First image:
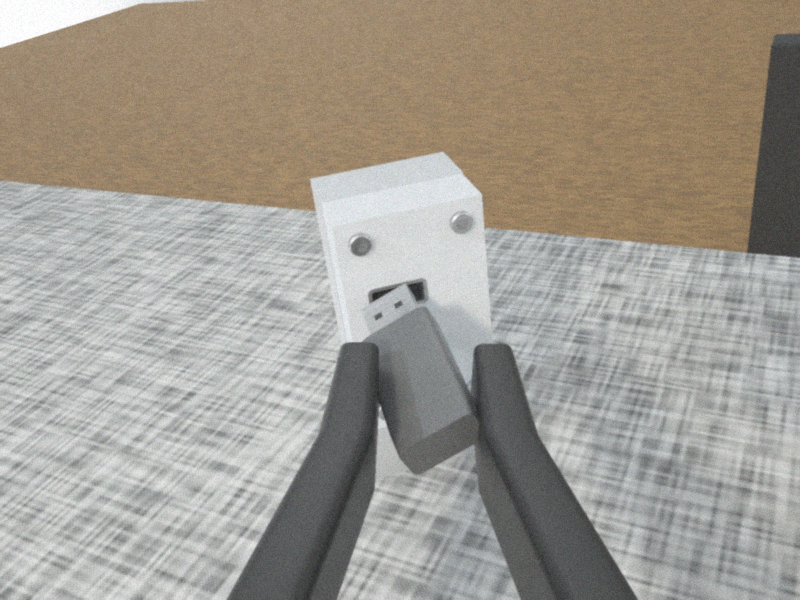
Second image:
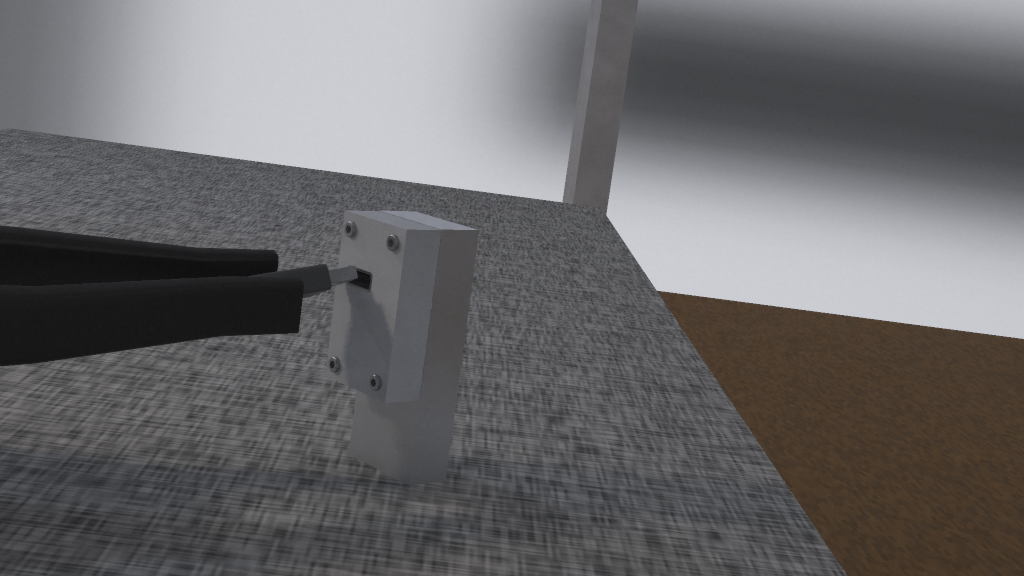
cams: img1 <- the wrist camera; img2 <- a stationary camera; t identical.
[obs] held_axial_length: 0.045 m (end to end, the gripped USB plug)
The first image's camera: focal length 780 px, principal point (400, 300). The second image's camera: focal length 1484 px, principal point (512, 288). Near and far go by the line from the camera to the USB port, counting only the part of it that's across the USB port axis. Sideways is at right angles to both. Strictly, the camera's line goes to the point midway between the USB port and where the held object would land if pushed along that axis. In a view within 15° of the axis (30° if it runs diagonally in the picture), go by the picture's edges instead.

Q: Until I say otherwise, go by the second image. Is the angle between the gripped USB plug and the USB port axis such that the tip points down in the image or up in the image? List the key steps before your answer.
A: Tip at (348, 275)
10 mm back along its center line: (322, 279)
If it were straight, that would be at (323, 275)
The difference has a component of 4.1 px down in the image
At about 3.01 px/mm, that's 4.1 / 3.01 = 1.4 mm
Its tail end leans asin(1.4 / 10) = 8° that way, so its tip points up in the image
Answer: up
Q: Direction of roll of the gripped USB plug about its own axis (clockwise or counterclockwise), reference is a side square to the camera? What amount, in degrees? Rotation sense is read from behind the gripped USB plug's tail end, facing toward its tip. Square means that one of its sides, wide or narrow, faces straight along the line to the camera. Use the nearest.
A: 5° counterclockwise
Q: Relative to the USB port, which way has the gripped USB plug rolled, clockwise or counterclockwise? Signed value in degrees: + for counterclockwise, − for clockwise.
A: 23
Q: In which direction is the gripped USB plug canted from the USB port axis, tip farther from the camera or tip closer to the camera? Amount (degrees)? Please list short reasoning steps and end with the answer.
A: If it were straight, the gripped USB plug would be seen about 54° from end-on
It's seen about 57° from end-on
Its tail end leans 57 - 54 = 3° farther from the camera, so its tip points closer to the camera
Answer: 3° closer
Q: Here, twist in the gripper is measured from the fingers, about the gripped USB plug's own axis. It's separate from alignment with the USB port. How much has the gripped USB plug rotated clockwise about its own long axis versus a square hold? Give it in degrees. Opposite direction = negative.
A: -28
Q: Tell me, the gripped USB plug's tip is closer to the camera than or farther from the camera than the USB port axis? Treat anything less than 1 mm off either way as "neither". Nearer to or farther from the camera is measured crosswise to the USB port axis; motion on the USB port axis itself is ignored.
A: farther
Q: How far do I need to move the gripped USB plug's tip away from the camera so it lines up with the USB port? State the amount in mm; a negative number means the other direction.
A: -3.1
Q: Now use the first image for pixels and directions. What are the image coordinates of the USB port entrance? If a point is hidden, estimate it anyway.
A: (398, 296)
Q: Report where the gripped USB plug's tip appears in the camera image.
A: (387, 301)
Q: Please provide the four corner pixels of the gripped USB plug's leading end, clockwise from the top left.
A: (360, 308), (405, 282), (413, 295), (369, 320)
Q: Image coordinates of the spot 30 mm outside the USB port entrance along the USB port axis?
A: (434, 364)
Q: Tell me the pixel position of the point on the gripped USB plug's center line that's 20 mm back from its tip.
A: (408, 357)
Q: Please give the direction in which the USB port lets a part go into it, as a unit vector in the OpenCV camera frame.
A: [-0.24, -0.47, 0.85]
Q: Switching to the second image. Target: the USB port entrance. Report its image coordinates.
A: (359, 278)
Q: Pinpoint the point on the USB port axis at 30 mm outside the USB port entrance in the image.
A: (283, 279)
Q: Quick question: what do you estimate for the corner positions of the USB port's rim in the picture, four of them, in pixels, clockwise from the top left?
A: (349, 267), (371, 275), (369, 290), (347, 282)
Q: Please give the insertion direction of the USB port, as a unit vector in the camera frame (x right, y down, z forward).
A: [0.74, -0.01, 0.67]
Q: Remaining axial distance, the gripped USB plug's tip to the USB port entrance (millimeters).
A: 2.4 mm
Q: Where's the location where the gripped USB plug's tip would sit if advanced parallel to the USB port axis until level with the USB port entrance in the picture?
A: (353, 275)
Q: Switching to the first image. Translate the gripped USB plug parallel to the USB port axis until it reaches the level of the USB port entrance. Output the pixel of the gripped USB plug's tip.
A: (384, 297)
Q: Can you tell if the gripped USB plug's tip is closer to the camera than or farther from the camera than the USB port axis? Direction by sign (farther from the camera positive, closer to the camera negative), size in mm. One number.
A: -1.5
